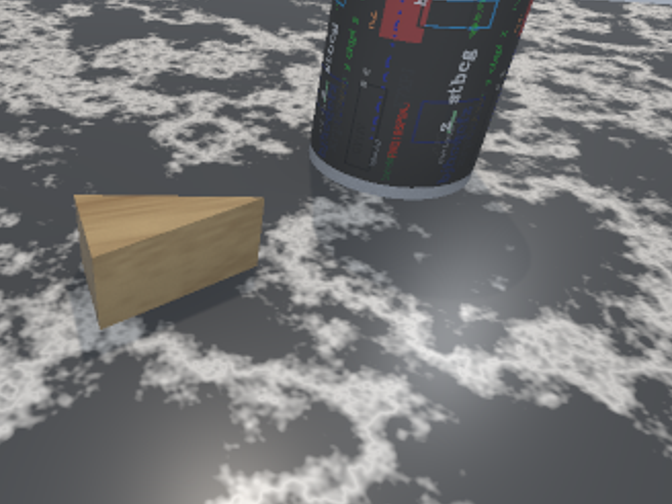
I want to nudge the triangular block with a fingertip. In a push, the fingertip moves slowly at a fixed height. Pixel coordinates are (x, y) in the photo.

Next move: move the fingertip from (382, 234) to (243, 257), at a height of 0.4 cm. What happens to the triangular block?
It slides along with almost no turn.
